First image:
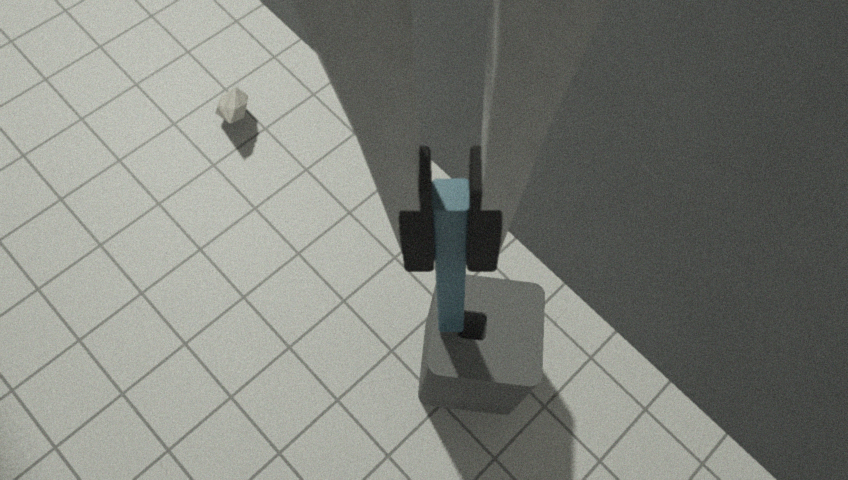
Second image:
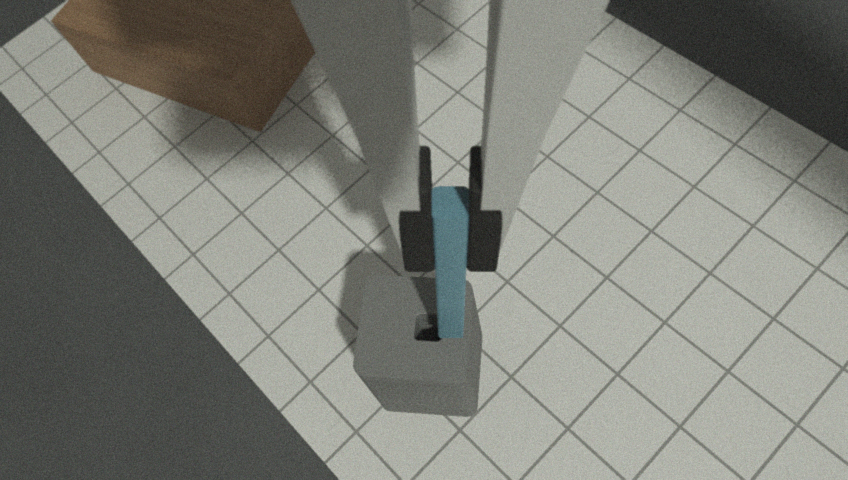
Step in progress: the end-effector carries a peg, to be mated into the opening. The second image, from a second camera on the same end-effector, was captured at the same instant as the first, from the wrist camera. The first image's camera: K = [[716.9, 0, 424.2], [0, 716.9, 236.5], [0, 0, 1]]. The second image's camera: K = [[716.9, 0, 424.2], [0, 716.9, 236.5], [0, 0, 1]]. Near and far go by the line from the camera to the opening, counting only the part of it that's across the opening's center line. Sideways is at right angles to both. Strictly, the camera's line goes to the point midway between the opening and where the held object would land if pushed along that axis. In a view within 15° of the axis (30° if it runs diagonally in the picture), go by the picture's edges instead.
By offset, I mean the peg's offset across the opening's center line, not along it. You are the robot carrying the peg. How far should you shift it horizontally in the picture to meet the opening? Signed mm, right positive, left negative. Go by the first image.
+7.1 mm
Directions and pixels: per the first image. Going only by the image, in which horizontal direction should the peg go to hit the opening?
Rightward
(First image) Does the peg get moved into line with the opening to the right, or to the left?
right
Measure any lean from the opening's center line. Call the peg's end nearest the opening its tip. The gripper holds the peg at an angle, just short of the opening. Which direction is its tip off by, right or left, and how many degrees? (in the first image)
Right, 6 degrees
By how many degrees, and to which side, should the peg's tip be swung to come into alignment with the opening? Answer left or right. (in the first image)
6 degrees, left
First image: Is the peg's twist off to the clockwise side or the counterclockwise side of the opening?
counterclockwise
